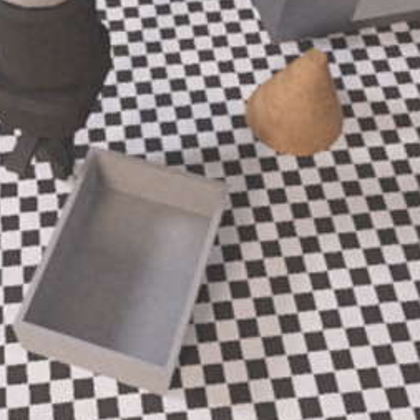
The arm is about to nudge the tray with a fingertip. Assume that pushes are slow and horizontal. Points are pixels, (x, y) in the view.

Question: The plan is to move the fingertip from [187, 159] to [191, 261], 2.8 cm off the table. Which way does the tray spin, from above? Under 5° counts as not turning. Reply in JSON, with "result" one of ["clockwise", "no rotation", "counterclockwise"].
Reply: {"result": "clockwise"}
